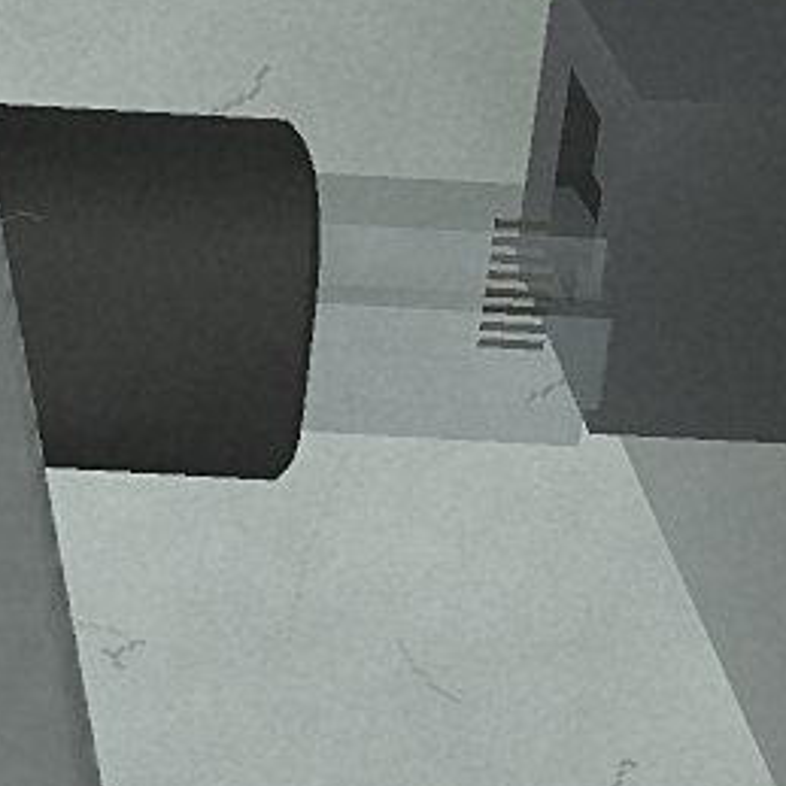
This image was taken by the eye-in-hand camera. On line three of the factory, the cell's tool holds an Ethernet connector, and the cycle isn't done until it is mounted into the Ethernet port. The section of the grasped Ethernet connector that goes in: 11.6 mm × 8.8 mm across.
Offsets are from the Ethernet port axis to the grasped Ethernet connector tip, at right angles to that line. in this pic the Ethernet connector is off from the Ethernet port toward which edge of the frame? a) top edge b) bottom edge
b

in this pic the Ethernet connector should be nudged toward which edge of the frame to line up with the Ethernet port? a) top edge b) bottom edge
a

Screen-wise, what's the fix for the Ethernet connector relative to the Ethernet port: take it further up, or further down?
Take it further up on the screen.

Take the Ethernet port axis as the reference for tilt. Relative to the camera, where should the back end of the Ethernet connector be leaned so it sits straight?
Away from the camera

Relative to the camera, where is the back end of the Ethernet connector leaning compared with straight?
Toward the camera

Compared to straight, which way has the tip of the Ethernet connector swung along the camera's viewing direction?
Away from the camera

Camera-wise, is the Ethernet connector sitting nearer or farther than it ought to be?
nearer

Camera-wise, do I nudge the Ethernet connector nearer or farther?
farther

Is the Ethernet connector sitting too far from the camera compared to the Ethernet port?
No
